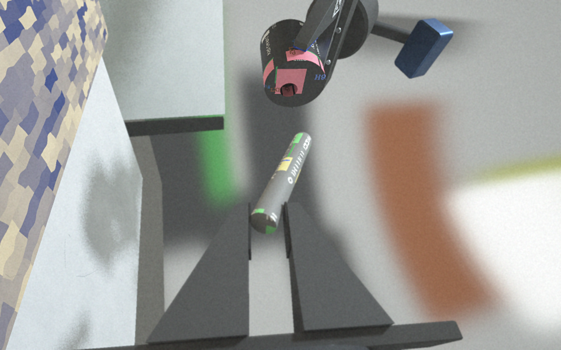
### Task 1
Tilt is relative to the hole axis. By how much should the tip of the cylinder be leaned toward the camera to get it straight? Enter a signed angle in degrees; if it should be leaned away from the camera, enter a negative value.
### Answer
32°

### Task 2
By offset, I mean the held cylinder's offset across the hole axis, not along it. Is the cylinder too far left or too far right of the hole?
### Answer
right

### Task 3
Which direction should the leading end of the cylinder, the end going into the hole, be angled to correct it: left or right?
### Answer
left

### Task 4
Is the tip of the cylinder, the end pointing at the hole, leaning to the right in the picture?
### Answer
Yes

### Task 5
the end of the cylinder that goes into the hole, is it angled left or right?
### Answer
right

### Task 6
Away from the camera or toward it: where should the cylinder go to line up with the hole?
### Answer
Away from it

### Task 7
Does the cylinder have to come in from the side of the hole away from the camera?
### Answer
No
